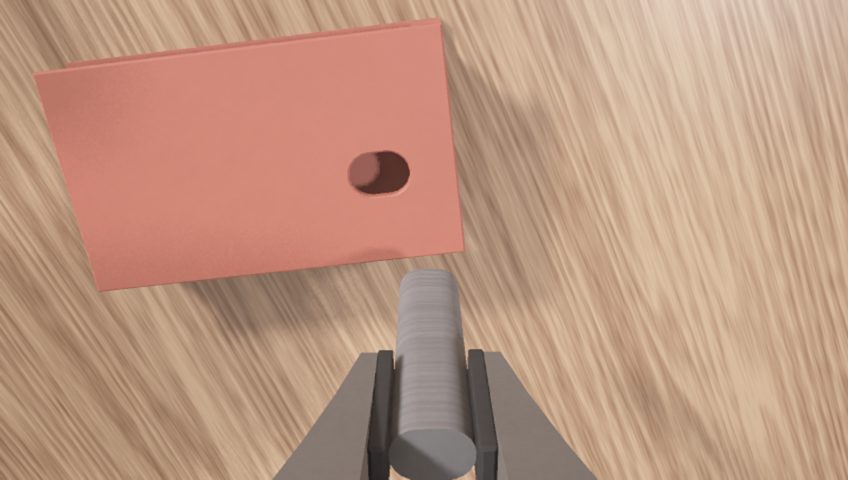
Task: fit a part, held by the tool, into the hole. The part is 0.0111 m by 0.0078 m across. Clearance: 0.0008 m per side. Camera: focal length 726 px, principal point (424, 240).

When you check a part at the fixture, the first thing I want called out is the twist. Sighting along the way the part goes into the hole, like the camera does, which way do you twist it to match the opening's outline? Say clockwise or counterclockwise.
counterclockwise

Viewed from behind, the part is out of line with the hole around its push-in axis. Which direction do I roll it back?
Counterclockwise

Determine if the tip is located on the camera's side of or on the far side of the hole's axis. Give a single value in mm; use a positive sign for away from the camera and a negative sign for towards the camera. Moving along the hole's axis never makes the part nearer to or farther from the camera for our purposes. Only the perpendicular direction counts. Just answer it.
16.0

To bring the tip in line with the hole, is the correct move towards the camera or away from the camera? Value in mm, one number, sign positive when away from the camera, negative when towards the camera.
-16.0

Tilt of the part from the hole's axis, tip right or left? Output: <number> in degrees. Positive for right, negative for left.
0

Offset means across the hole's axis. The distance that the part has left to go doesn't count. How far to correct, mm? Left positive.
11.4 mm

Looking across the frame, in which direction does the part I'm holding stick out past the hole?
To the right.

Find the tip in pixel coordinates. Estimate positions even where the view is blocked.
(429, 287)

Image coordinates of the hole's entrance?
(379, 174)

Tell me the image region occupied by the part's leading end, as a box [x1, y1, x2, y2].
[400, 268, 457, 306]

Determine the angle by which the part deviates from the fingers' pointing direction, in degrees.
0°

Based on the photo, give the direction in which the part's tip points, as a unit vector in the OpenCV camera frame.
[0.00, -0.35, 0.93]

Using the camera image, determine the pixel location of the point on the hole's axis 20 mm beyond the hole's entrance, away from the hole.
(373, 204)

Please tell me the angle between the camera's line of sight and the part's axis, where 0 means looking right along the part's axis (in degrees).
25°

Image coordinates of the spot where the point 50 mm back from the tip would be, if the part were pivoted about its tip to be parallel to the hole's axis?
(432, 452)

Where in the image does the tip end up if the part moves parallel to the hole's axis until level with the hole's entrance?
(428, 250)
